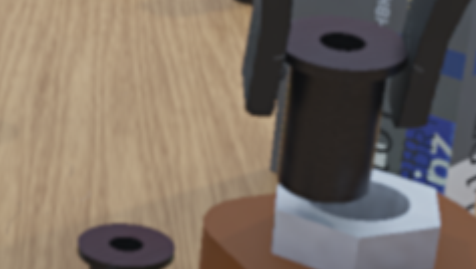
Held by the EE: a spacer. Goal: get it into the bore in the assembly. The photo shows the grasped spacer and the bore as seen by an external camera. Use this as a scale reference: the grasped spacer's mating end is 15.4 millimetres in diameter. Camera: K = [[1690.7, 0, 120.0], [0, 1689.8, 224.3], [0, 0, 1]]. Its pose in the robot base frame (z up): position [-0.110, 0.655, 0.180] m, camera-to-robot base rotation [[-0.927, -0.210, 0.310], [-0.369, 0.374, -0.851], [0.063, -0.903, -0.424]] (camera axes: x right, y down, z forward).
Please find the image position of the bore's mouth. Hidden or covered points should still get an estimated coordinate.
(357, 198)
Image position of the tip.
(323, 181)
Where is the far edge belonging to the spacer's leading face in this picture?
(326, 159)
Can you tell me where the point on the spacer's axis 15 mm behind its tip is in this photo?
(334, 98)
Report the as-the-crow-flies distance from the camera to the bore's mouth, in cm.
28.5 cm
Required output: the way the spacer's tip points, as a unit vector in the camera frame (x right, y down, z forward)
[-0.06, 0.86, 0.50]
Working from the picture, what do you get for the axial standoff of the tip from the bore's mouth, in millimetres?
4.5
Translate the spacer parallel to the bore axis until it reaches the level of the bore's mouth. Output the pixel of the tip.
(320, 205)
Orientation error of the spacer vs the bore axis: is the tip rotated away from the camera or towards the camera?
Away
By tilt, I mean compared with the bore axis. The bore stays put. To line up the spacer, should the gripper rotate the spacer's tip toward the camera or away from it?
Rotate the tip 5° toward the camera.
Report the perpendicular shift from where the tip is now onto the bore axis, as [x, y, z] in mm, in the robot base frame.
[-4.8, -6.0, 0.0]
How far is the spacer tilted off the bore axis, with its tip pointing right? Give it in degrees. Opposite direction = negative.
-1
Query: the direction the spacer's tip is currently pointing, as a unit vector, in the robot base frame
[0.03, -0.08, -1.00]
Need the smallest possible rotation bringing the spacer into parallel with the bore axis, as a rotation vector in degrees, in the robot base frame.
[5, 2, 0]
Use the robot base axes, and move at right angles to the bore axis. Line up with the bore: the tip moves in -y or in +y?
-y
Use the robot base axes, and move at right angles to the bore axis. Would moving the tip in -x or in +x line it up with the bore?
-x
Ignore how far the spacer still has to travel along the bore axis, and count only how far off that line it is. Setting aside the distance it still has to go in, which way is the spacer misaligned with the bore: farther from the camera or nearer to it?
Nearer
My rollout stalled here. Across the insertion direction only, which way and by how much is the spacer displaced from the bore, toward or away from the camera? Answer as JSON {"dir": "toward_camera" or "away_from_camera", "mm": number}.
{"dir": "toward_camera", "mm": 4.8}
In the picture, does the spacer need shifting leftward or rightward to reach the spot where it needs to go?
It needs shifting rightward.
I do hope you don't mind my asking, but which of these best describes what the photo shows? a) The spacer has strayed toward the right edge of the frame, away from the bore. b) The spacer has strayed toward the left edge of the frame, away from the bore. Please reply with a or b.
b
